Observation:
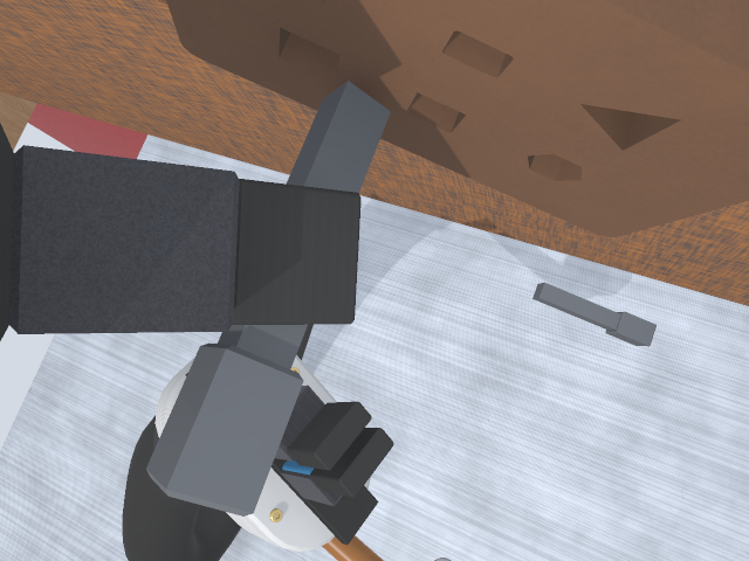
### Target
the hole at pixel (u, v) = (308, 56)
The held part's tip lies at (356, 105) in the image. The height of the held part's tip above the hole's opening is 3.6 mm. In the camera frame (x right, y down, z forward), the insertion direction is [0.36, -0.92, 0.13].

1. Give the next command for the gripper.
Tilt the held part's tail end 8.5° further from the camera, pivoting on its tip. Roll it 21.5° anticlockwise, as seen from its tail end. Shift the held part 12.5 mm to the left and 2.6 mm nearer to the camera. Then push it straight in.

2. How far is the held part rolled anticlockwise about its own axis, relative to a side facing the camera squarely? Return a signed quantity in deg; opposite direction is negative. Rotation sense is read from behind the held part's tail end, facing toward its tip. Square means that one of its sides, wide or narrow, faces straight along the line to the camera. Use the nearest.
-20.2
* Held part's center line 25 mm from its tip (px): (312, 210)
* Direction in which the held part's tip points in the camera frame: [0.33, -0.90, 0.28]
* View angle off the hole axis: 64.8°
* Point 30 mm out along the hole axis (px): (248, 193)
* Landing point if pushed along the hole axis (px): (362, 89)
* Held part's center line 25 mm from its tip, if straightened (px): (310, 215)
